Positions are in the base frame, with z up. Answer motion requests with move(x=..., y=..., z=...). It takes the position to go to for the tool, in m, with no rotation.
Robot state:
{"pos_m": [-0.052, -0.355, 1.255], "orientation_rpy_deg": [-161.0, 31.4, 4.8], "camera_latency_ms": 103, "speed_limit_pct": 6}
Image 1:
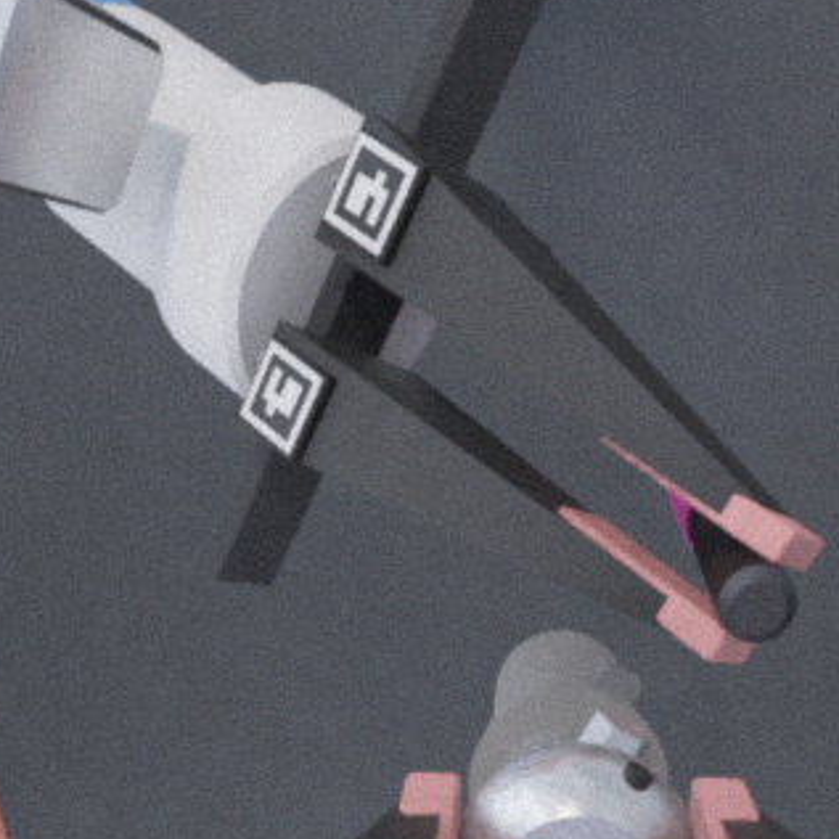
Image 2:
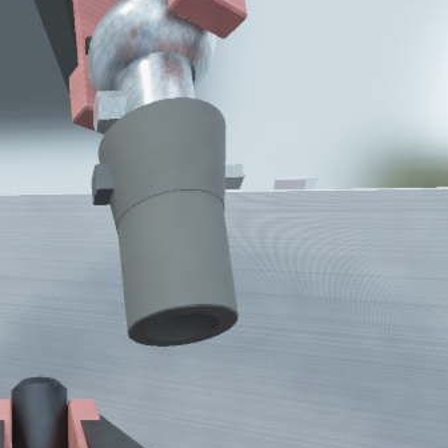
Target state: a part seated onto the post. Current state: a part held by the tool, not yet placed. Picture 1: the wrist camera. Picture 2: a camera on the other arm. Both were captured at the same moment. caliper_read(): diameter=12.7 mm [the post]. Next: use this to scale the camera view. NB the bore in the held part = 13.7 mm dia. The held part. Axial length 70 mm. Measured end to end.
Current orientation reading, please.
[-161.0, 31.4, 4.8]
